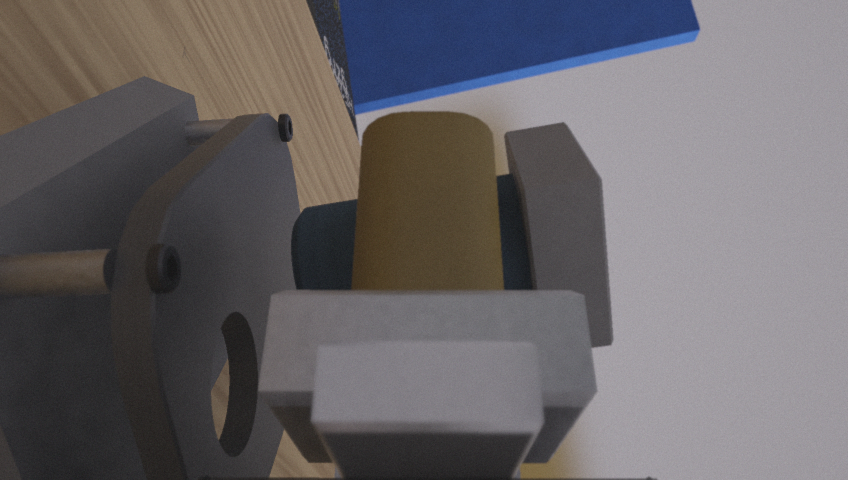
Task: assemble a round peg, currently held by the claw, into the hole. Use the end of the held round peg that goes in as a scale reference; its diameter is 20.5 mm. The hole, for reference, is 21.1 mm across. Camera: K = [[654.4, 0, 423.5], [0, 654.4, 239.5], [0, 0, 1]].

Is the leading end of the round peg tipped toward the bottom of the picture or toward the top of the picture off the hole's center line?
Down

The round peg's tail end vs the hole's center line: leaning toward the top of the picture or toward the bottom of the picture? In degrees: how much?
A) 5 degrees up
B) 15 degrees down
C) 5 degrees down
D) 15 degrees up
A

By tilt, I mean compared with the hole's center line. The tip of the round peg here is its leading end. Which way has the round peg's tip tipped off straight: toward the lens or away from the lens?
Away from the lens, by 4°.

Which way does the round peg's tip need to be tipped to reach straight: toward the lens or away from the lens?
Toward the lens, by 4°.

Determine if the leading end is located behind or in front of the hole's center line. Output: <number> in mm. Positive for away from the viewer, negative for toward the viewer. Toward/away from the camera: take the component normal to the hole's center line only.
+9.0

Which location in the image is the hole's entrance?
x=237, y=382

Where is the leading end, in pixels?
x=308, y=269

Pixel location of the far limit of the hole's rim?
x=257, y=376

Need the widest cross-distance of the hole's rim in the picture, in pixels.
145 px

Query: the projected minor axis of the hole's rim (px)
47 px

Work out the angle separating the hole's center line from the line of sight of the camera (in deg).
72 degrees

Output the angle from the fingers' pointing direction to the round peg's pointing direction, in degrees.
95 degrees

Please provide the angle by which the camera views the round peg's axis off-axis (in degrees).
74 degrees

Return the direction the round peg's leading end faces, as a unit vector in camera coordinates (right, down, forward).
[-0.98, 0.15, 0.10]

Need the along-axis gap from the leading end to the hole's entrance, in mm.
9.3 mm

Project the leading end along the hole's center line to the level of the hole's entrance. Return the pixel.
x=253, y=272

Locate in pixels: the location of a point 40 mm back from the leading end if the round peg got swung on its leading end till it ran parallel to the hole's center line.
x=552, y=257

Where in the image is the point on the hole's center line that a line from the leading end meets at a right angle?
x=298, y=379
